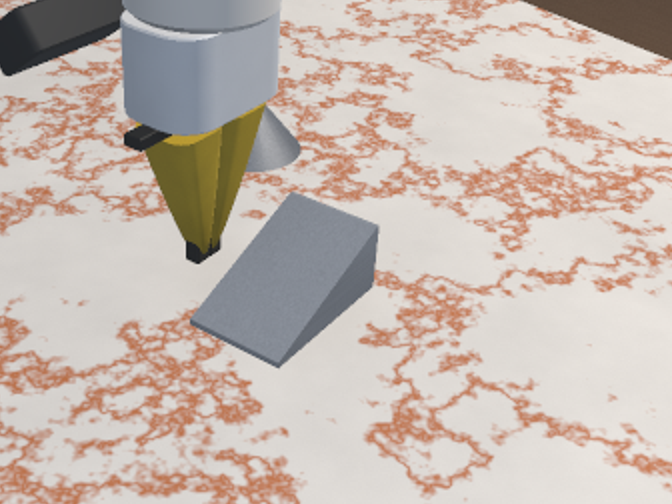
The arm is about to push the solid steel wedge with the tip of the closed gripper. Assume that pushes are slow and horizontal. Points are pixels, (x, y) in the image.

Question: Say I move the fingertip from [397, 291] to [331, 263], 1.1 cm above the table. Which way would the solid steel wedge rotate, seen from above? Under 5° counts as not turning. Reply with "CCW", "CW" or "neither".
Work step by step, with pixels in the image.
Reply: In the image, it goes mostly left.
The center of mass is at [298, 273].
The push's line passes above the center of mass.
Pushing left, above the center of mass, turns it counterclockwise.
Answer: CCW
